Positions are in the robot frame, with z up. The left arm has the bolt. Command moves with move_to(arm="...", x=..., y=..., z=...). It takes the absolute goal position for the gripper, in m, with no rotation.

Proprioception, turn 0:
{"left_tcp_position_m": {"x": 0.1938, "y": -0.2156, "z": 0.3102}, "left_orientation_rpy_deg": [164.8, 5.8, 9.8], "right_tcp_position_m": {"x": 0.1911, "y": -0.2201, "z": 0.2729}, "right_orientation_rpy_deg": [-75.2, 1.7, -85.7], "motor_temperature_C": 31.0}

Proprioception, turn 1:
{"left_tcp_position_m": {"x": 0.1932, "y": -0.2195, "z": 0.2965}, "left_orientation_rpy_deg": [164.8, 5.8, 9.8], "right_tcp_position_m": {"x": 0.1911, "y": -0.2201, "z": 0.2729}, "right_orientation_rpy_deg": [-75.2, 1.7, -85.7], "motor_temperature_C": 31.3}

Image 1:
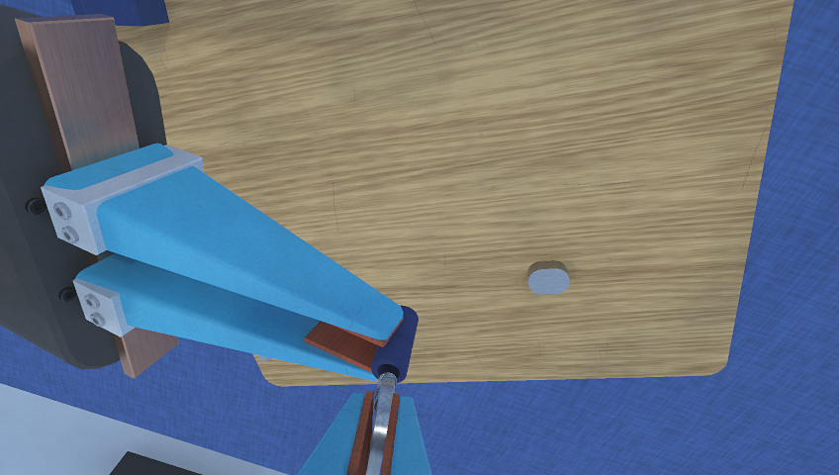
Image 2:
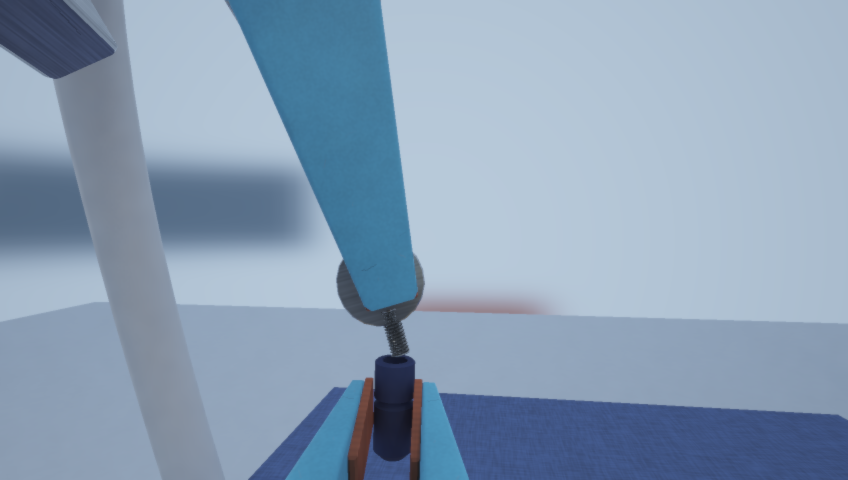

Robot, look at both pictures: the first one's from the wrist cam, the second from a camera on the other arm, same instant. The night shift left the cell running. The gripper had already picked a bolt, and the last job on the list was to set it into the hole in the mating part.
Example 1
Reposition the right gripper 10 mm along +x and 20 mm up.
move_to(arm="right", x=0.2011, y=-0.2201, z=0.2929)
